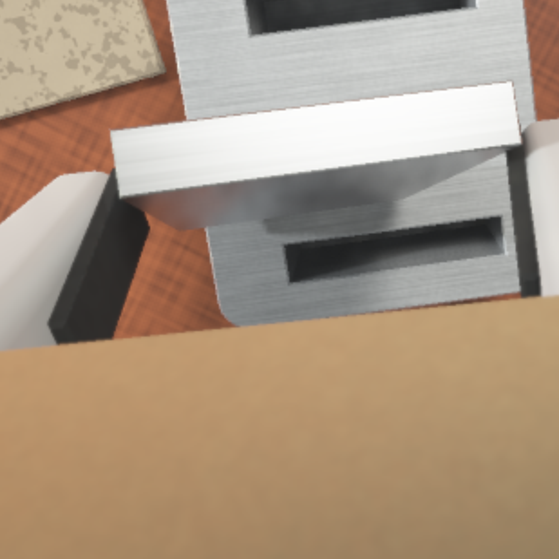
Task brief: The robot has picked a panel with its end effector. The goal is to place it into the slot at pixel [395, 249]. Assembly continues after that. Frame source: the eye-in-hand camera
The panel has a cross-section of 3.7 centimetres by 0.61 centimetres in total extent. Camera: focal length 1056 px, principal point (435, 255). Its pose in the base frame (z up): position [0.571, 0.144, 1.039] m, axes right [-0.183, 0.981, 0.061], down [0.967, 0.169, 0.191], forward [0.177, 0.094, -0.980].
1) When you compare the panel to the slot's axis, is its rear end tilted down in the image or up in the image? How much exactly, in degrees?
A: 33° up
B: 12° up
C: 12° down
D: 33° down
B
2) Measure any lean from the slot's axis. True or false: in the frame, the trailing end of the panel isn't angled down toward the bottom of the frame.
True
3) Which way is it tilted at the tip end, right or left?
left
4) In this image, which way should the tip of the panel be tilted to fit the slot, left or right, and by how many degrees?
Right, 7 degrees
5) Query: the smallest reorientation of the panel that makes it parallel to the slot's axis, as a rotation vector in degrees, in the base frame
[4, 13, 0]
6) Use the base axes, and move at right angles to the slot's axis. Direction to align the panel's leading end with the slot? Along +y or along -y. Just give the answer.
+y
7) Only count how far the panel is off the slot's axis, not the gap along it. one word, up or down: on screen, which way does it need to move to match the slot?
down
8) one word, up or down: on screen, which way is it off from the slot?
up
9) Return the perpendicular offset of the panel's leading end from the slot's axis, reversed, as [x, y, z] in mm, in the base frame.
[6.6, 19.1, 0.0]
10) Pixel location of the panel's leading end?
(289, 197)
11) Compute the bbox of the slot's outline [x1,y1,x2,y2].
[283, 216, 505, 283]
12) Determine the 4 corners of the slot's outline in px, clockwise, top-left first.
(283, 245), (500, 216), (505, 254), (289, 283)
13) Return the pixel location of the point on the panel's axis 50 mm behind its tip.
(305, 168)
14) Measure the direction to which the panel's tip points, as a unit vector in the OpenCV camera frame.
[-0.17, 0.01, 0.98]
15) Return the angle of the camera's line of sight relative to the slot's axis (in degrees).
11°
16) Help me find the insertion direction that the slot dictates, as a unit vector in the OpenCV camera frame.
[-0.06, -0.19, 0.98]
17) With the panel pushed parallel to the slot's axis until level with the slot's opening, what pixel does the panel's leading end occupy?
(291, 193)
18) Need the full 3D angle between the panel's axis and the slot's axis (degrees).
13°
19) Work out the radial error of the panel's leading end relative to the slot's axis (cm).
2.0 cm
